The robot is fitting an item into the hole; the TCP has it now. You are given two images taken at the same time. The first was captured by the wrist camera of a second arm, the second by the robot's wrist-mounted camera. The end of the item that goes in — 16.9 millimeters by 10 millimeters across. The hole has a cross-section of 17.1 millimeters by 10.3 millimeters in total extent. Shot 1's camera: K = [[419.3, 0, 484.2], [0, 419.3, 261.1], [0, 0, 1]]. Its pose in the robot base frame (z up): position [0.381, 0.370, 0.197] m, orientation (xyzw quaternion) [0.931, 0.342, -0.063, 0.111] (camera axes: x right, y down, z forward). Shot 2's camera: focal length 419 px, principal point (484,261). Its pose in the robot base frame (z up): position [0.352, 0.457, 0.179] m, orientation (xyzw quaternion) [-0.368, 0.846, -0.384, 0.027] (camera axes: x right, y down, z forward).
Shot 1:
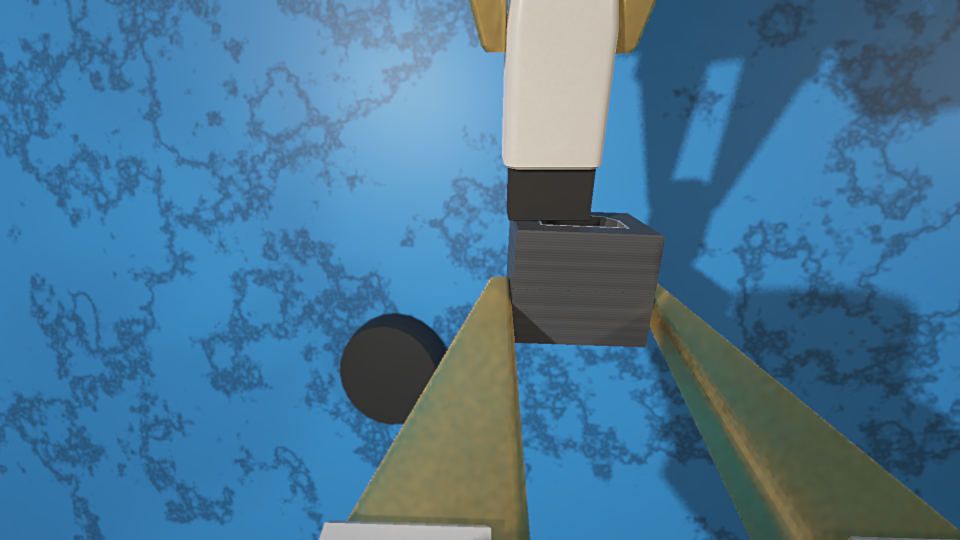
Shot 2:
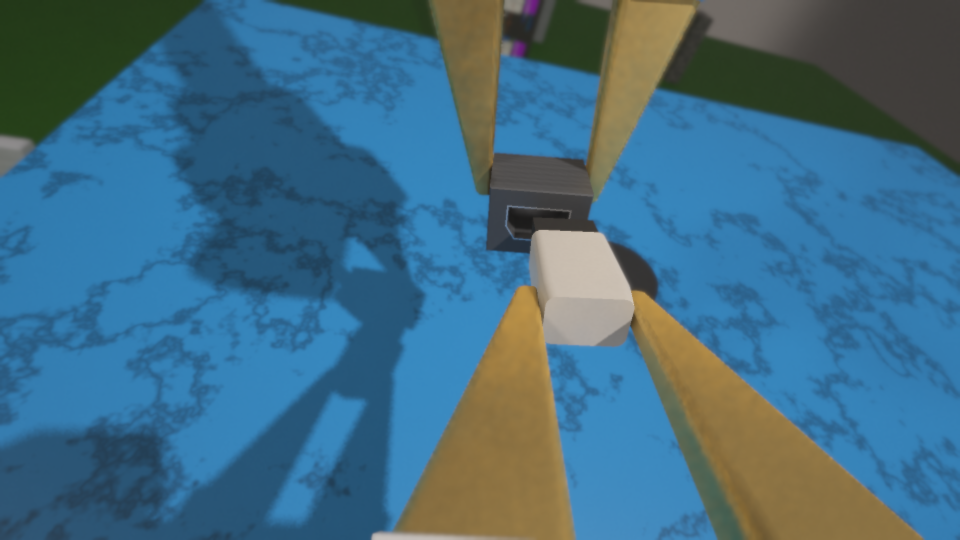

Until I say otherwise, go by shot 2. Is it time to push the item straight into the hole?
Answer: No. Tilt the item's tail end 3° to the left and 7° further from the camera, pivoting on its tip. Shift the item 6.5 mm to the left and 3.5 mm nearer to the camera. Then guide it straight in.
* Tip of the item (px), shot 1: (545,212)
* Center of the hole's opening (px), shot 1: (579,220)
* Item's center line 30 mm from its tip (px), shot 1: (556,59)
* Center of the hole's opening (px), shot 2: (536,224)
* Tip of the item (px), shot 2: (560,234)
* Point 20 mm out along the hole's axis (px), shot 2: (539,267)
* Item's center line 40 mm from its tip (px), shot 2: (586,320)
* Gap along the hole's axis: 1.0 mm
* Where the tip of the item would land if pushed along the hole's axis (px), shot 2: (560,232)
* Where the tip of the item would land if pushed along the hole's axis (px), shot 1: (545,217)
